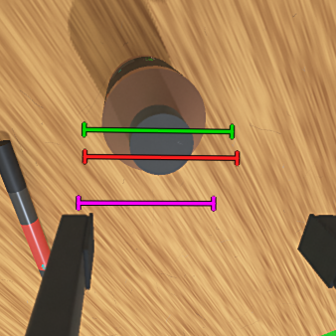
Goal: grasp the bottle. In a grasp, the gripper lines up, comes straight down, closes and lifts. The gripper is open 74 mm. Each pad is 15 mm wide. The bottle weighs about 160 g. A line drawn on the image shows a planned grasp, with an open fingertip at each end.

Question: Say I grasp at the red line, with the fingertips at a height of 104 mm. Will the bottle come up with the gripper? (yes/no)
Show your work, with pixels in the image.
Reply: Open fingertips: (84, 156) and (237, 158)
Way in: clear.
The fingers overlap it by 12 mm from their tips.
Width at the pads: 26 mm
Once gripped, the pads press on it about 10° from head-on.
Weight: about 160 g
Center of mass: (148, 109), 9 mm horizontally from the middle of where it's gripped
The pads can hold that.
Answer: yes
